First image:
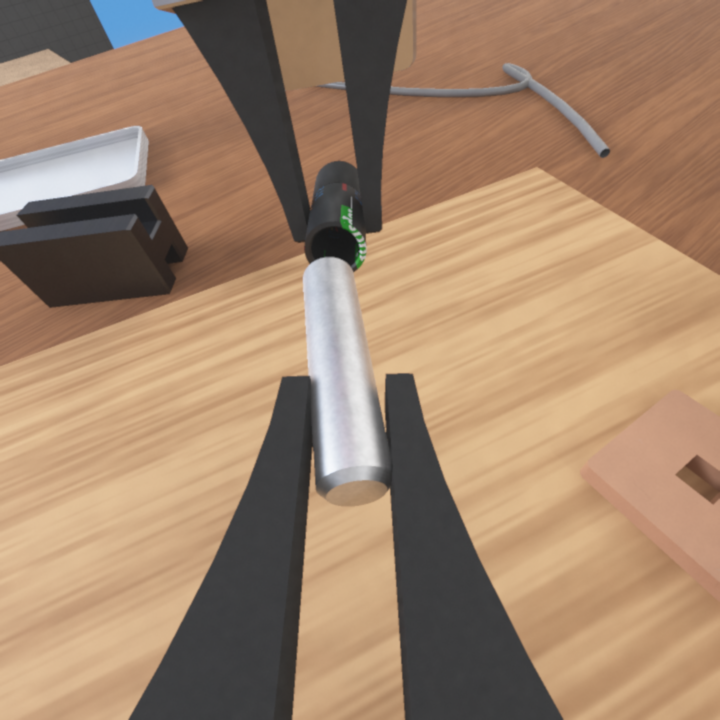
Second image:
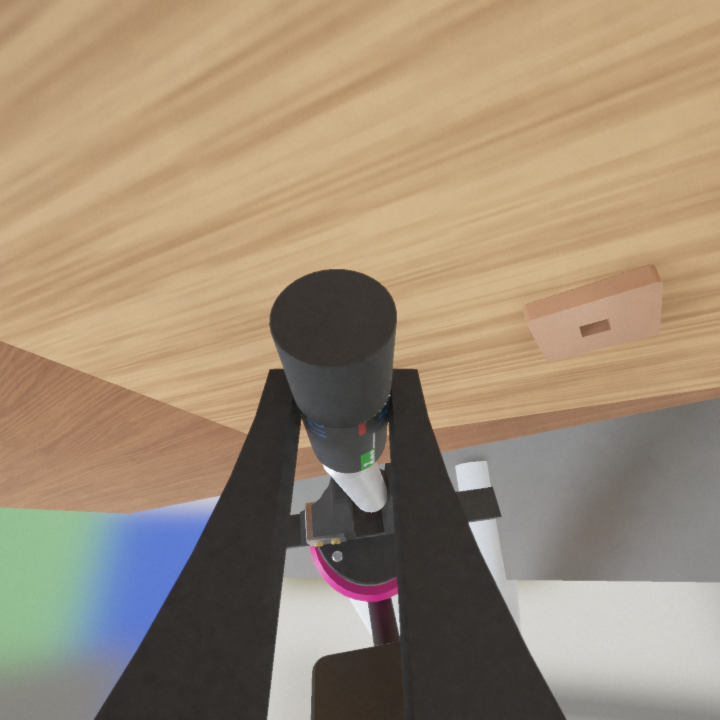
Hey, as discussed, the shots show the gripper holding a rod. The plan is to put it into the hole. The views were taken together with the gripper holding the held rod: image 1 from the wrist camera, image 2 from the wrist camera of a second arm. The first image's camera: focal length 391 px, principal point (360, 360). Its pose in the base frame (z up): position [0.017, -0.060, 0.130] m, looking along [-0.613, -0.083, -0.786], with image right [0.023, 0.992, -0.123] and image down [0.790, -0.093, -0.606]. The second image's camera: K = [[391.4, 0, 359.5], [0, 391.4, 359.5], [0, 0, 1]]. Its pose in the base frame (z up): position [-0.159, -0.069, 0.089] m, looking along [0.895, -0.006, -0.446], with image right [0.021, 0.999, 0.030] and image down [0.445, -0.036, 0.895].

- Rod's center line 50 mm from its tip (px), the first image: (351, 449)
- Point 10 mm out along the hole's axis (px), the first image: (334, 271)
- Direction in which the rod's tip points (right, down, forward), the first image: [-0.13, -0.74, 0.66]
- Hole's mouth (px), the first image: (335, 250)
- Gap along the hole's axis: 11.2 mm
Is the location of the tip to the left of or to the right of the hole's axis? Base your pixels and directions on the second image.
Left
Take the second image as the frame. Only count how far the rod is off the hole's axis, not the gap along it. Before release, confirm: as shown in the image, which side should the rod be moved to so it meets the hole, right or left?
Right
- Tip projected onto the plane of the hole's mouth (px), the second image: (341, 434)
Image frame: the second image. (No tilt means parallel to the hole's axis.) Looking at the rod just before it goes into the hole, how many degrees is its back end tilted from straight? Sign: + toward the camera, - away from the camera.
-2°
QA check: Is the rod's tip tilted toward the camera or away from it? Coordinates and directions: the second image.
The tip is tilted 2° toward the camera.
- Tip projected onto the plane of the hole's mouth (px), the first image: (330, 252)
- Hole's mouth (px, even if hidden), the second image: (348, 435)
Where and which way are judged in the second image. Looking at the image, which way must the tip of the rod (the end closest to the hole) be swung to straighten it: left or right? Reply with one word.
right
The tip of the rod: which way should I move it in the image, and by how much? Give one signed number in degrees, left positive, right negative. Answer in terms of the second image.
-7°
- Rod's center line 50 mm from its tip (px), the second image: (368, 490)
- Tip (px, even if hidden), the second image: (344, 451)
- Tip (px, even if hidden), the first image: (328, 275)
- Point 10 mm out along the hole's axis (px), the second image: (350, 451)
